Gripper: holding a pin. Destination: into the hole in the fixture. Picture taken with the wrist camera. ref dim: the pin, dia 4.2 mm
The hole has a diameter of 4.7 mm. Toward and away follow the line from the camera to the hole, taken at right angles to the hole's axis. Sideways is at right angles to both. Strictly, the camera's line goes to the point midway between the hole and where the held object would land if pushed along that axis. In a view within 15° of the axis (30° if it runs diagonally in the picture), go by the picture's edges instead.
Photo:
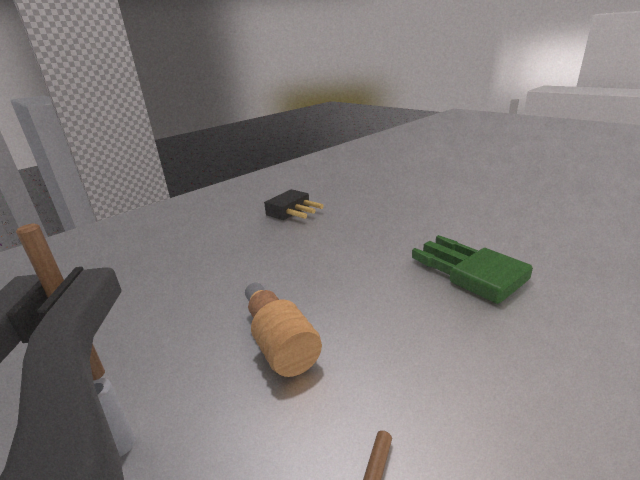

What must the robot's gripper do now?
Shift the pin 1.9 mm left and 2.5 mm closer to the camera. Then guide it straight in.

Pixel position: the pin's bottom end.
[96, 375]

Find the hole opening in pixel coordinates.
[93, 390]

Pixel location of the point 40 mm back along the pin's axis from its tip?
[33, 240]

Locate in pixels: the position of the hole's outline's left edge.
[83, 395]

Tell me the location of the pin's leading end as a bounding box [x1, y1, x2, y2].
[87, 369, 105, 381]

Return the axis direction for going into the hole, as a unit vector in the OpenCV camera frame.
[0.06, 0.88, 0.47]

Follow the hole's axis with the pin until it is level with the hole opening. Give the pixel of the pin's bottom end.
[99, 380]

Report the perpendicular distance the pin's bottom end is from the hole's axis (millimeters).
3.2 mm
